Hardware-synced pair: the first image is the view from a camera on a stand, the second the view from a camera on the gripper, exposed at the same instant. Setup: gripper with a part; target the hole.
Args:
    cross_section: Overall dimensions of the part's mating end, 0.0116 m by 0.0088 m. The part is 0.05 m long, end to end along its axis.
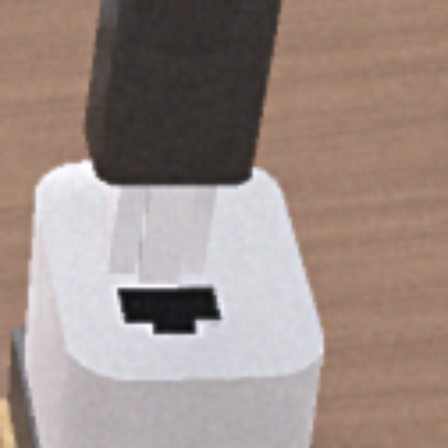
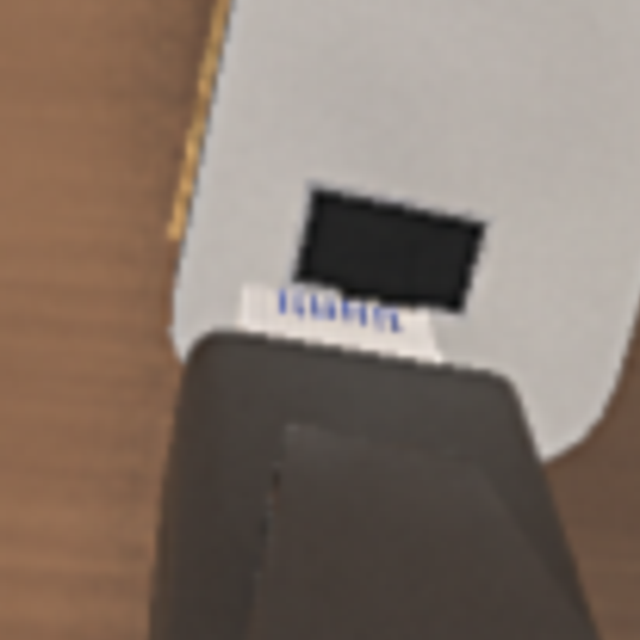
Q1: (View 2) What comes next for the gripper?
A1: Swing the part's tail end 2° left, pivoting on its tip. Shift the part 4.4 mm right and 2.5 mm toward the camera. Then push it straight in.
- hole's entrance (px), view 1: (169, 305)
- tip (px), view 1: (150, 257)
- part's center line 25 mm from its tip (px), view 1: (177, 85)
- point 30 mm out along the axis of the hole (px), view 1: (190, 102)
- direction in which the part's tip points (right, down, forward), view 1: [-0.06, 0.77, 0.64]
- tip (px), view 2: (326, 345)
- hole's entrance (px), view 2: (389, 251)
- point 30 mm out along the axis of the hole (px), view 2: (409, 442)
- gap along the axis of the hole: 10.0 mm
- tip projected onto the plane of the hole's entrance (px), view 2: (326, 289)
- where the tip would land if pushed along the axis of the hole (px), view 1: (144, 324)
